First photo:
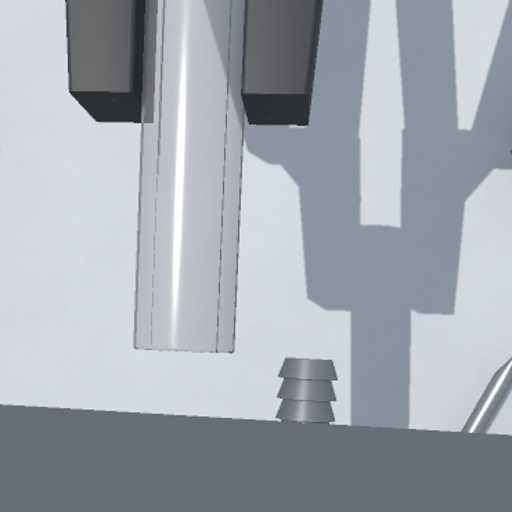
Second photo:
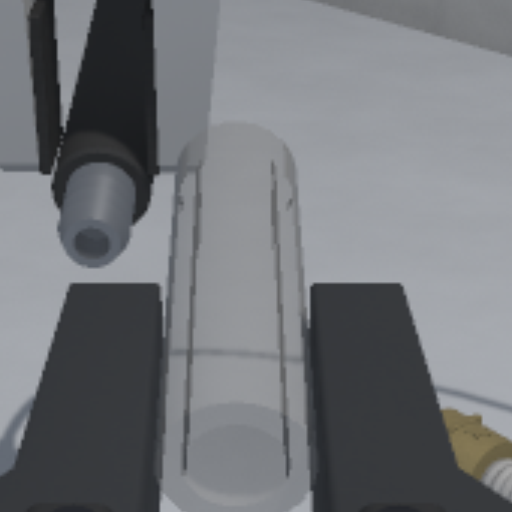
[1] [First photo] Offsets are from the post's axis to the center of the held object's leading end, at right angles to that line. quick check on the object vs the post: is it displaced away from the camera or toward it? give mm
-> toward the camera, 9.1 mm
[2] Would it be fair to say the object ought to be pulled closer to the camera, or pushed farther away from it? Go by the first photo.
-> pushed
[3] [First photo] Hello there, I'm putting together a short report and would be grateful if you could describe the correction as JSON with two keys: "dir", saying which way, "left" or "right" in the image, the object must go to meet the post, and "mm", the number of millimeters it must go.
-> {"dir": "right", "mm": 19.2}
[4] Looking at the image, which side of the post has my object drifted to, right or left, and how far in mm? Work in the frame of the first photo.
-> Left, 19.2 mm
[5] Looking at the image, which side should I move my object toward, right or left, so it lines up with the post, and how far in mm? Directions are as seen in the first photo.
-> Right, 19.2 mm
